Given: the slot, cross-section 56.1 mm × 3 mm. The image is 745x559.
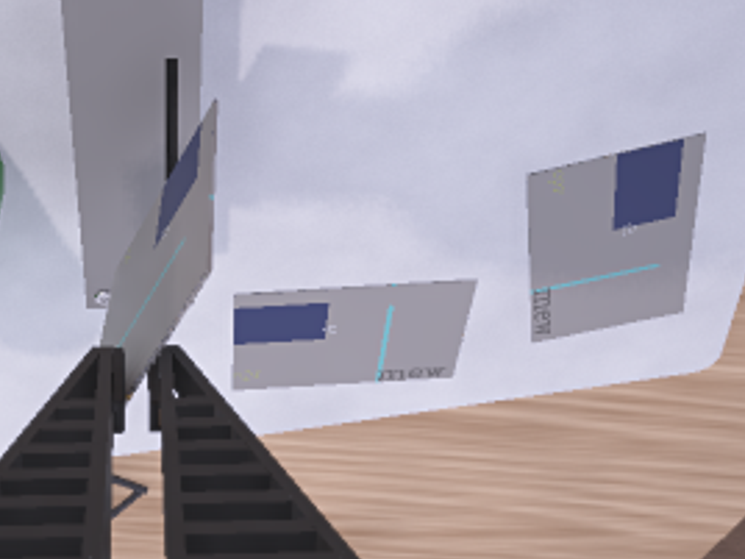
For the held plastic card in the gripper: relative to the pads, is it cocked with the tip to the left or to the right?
Right

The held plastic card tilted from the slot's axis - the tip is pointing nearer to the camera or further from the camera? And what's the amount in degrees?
Further, 17 deg

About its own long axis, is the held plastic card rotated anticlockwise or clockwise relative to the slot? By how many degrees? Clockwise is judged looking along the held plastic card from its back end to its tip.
Clockwise, 28 deg

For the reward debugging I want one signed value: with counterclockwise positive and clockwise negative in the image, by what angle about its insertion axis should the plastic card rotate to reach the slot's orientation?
28°

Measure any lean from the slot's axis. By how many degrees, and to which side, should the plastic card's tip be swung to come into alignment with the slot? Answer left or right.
5 degrees, left

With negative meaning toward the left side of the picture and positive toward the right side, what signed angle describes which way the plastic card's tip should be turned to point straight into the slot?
-5°

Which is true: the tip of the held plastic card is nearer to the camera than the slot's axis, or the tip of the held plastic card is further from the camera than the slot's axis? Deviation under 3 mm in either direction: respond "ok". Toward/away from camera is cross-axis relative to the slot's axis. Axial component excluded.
ok

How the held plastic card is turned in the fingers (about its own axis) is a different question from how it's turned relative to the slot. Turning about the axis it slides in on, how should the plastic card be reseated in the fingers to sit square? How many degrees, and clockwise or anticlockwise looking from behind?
29 degrees anticlockwise

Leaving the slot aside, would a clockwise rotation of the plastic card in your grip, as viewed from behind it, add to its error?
Yes
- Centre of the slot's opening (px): (171, 149)
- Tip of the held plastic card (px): (164, 189)
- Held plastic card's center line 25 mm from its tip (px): (157, 233)
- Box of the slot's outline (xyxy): [165, 57, 178, 229]
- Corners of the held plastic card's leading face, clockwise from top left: (211, 102), (215, 104), (120, 267), (117, 266)
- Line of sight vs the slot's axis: 38 deg
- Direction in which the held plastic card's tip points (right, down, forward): [0.08, -0.48, 0.87]
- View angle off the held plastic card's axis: 24 deg
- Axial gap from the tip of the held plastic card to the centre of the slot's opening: 1.44 cm
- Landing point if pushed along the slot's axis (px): (161, 153)
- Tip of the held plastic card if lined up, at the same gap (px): (174, 185)
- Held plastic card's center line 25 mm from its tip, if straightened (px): (169, 258)
